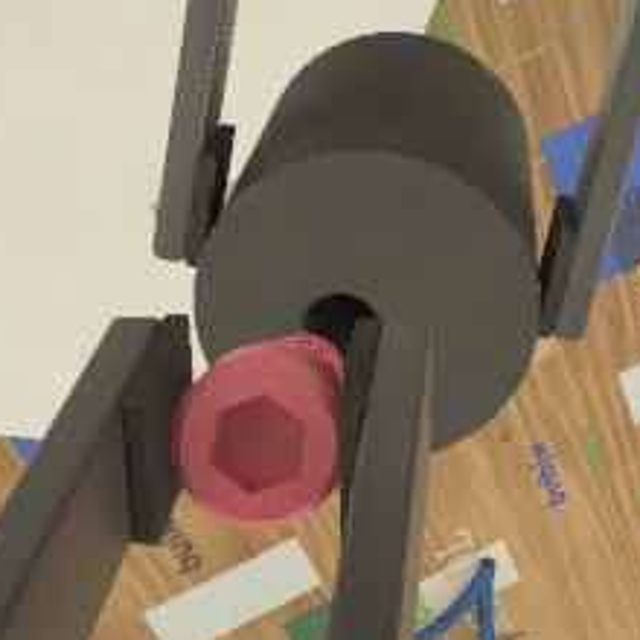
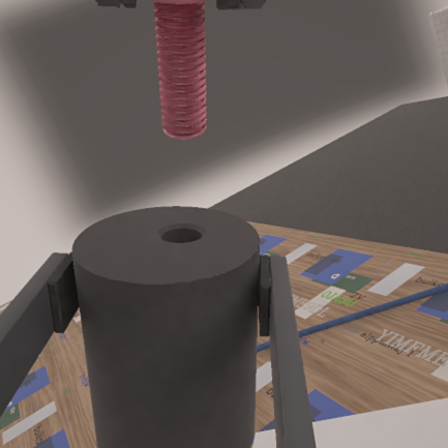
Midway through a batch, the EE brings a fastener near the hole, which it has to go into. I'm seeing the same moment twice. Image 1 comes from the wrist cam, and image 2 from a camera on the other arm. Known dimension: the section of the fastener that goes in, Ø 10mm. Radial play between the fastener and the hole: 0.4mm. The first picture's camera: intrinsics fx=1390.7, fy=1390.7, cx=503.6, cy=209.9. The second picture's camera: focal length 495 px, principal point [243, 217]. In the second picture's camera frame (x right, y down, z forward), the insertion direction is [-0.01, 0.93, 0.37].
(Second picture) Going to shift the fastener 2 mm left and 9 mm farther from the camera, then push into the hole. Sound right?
No. Tilt the fastener's tail end 19° farther from the camera, pivoting on its tip. Then make that move, and slide it straight in.

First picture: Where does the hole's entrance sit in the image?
[340, 332]

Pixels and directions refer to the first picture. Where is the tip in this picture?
[303, 374]

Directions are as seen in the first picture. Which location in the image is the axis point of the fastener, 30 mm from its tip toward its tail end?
[270, 425]

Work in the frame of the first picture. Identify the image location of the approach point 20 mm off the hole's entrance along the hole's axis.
[323, 405]

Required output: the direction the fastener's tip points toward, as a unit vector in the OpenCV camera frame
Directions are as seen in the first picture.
[-0.04, -0.04, 1.00]

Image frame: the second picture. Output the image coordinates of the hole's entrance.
[181, 232]

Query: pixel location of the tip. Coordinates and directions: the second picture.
[184, 128]

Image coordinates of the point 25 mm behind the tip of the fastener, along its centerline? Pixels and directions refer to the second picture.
[179, 14]

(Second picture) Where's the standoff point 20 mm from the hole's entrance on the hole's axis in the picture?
[179, 158]

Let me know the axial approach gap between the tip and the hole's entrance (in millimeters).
29 mm

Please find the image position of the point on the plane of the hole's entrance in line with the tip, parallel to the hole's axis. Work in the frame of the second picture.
[188, 247]

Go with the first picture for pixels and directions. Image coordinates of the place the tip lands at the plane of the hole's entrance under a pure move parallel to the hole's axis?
[332, 270]
